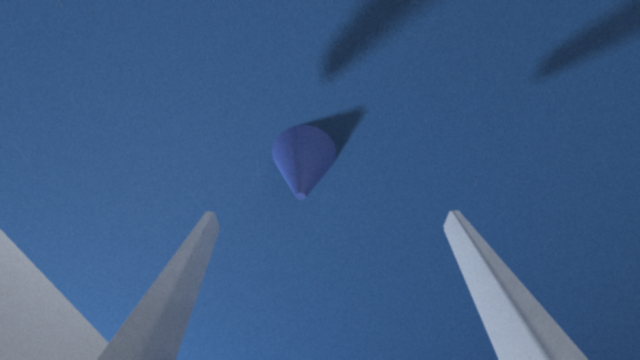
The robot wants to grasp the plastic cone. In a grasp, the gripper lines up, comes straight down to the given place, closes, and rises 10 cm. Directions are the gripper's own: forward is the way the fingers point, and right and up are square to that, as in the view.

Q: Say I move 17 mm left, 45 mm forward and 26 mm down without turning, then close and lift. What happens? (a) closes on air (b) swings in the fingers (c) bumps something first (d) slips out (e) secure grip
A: a

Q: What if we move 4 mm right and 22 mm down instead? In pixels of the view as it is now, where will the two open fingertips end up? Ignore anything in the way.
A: (234, 248) and (441, 248)
